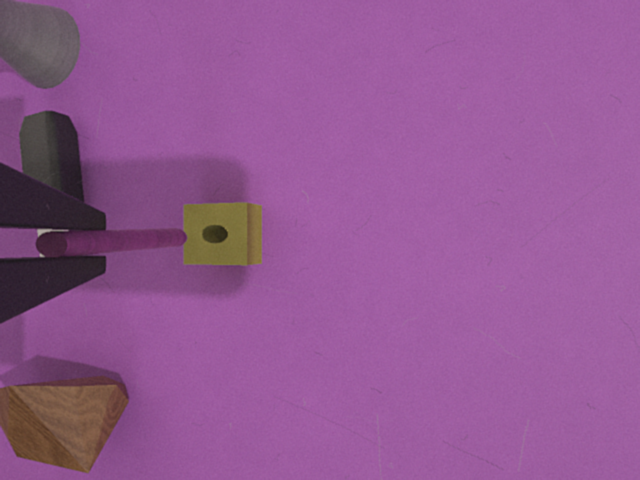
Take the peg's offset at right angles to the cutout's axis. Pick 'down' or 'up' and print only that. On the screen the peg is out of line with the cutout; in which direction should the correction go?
up
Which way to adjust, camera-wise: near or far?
Near.
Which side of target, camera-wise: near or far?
Far.
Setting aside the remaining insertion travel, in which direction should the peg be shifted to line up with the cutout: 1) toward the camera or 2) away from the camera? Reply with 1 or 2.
1
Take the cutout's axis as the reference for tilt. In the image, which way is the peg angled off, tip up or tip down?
Tip up
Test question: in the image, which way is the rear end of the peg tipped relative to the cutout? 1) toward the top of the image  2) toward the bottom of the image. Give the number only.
2
